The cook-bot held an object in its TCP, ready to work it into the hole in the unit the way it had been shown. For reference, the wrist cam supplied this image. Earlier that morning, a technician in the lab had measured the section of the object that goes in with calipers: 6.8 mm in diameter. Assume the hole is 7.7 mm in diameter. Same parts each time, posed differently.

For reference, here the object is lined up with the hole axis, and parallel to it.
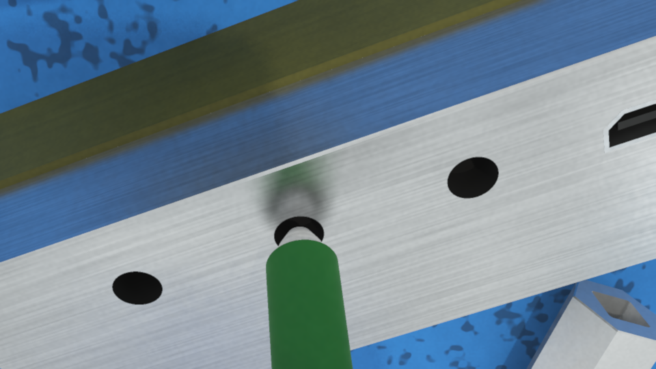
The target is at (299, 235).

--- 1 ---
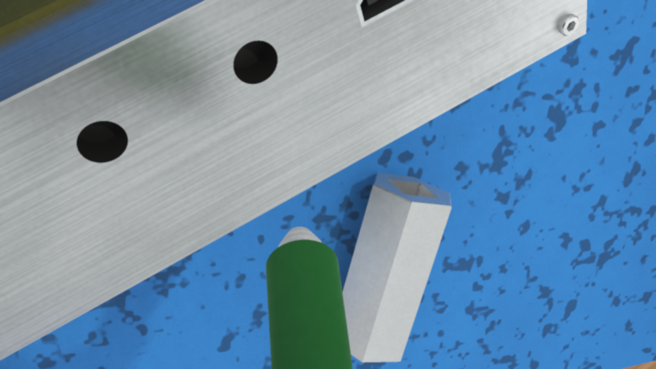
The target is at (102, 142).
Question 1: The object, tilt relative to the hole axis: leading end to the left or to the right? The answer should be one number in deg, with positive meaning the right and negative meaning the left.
18.5
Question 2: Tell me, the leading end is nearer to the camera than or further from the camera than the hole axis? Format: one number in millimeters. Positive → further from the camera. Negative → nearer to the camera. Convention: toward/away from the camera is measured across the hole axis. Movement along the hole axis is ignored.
14.2
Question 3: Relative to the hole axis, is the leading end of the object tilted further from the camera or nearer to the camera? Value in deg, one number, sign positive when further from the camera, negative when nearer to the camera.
4.9
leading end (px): (299, 236)

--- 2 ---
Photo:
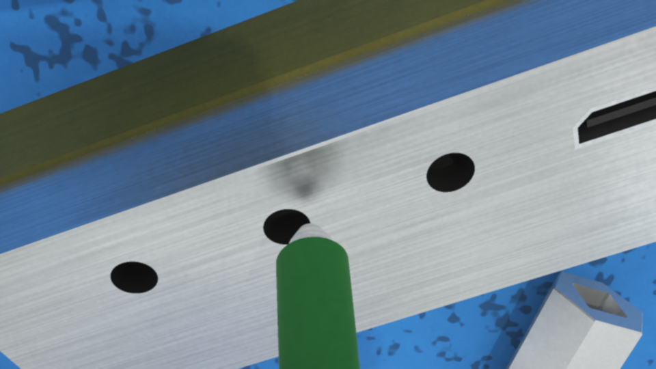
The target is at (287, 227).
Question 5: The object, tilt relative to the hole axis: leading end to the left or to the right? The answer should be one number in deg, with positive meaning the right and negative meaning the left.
2.1
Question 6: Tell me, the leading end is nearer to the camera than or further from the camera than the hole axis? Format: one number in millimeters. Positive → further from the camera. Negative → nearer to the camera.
-3.0
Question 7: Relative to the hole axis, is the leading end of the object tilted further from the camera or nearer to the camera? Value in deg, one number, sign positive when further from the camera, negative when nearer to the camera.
-0.6
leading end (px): (310, 232)

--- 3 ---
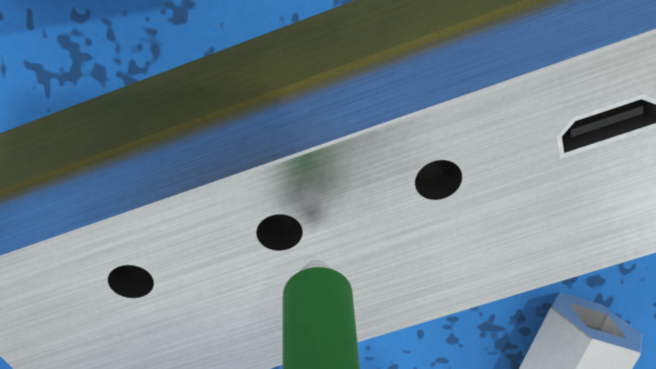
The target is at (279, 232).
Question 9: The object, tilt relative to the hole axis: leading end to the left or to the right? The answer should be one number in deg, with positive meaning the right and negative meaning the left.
1.8
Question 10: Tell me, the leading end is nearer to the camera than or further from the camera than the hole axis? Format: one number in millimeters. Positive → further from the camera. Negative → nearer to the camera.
2.3
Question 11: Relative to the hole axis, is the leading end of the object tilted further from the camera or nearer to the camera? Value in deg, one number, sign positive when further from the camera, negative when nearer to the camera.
5.0
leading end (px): (316, 269)

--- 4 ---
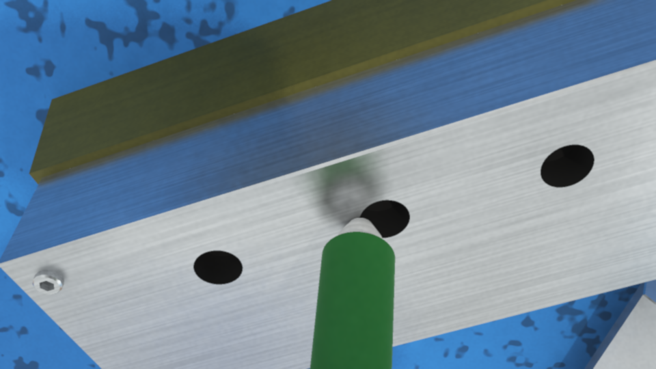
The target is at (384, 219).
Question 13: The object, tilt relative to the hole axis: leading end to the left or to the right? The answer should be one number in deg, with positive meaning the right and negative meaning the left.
8.5
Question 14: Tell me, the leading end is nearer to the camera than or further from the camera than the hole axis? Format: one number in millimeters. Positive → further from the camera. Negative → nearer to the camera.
0.3
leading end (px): (360, 227)

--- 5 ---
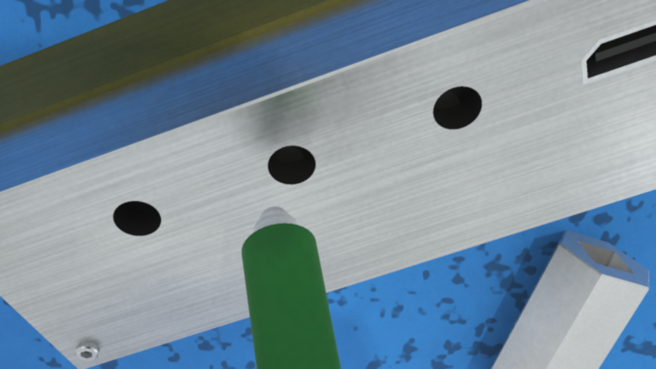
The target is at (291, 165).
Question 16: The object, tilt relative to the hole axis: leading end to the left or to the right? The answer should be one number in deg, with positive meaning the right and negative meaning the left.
-4.5
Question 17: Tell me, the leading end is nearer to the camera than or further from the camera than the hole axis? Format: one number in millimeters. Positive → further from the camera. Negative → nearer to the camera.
1.1
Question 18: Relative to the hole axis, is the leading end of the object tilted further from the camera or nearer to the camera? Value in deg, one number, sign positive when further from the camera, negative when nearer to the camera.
-6.5
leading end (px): (273, 215)
